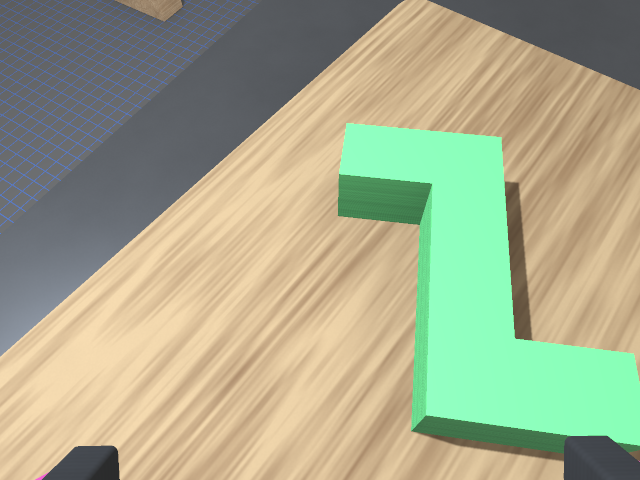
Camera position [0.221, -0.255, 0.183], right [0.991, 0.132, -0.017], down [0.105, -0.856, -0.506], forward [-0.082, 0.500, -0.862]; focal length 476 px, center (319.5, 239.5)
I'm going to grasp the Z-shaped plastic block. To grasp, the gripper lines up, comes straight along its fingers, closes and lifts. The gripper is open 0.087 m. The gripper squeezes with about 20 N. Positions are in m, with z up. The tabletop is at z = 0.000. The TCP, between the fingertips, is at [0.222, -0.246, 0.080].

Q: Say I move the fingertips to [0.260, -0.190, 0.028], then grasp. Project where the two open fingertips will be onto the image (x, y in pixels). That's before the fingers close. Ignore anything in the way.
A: [340, 319] and [594, 313]

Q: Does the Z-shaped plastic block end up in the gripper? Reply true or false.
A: true
